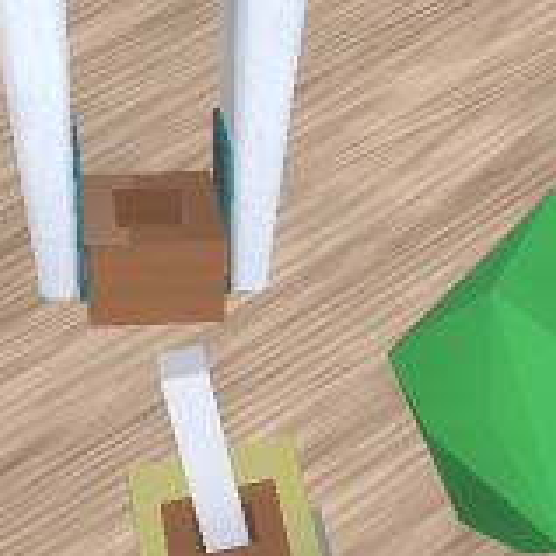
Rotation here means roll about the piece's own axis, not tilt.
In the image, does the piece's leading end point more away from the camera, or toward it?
away
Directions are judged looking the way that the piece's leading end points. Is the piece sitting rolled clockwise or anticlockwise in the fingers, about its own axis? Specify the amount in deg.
0°
